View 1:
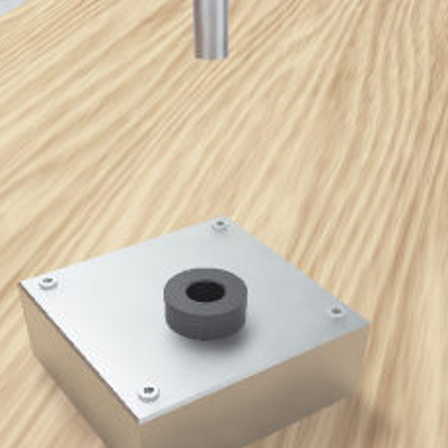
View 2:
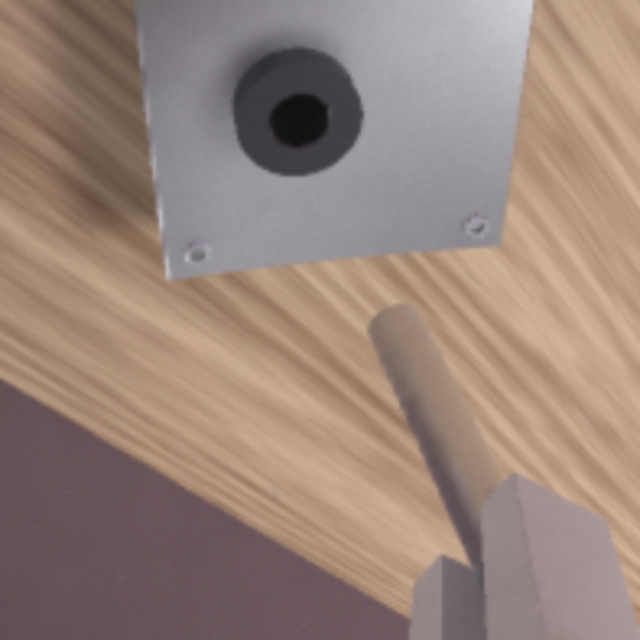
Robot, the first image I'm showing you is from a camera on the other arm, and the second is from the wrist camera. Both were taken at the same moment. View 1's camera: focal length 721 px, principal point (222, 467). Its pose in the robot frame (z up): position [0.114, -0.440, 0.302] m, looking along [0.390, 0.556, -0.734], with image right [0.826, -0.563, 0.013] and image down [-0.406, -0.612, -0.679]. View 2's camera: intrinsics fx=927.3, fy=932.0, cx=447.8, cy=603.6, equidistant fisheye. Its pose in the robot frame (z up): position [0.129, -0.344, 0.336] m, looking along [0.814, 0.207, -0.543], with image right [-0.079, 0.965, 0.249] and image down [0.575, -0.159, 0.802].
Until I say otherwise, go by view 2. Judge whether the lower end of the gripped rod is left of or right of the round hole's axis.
right

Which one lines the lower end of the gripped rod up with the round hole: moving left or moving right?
left

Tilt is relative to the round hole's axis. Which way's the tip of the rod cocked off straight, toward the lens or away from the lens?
Toward

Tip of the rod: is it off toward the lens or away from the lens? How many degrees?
Toward the lens, 5°

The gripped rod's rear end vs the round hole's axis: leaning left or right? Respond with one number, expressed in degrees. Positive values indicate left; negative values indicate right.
-5

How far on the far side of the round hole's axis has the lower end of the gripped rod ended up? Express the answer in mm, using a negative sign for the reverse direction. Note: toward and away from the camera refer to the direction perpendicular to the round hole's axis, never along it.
5.4

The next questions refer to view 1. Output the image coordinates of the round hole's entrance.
(205, 290)

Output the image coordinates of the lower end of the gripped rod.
(211, 56)

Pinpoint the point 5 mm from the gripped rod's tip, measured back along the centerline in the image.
(211, 22)

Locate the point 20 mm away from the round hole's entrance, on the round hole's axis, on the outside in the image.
(205, 201)

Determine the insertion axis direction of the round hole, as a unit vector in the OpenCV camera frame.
[-0.01, 0.68, 0.73]

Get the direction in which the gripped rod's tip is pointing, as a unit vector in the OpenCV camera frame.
[0.00, 0.76, 0.65]

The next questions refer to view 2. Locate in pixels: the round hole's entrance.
(299, 121)

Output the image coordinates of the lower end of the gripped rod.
(395, 326)

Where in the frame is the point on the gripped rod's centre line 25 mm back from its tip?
(479, 502)

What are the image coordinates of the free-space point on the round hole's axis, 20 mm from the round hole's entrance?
(320, 188)

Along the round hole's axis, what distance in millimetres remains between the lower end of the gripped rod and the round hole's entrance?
43.5 mm

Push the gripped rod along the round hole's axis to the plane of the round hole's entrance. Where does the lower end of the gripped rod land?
(331, 145)

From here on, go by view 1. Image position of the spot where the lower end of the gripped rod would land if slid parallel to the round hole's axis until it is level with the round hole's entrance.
(210, 274)

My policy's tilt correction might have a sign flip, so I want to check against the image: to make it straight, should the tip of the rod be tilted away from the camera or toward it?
The tip should be tilted away from the camera.

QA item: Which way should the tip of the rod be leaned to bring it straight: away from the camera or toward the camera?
The tip should be leaned 7° away from the camera.
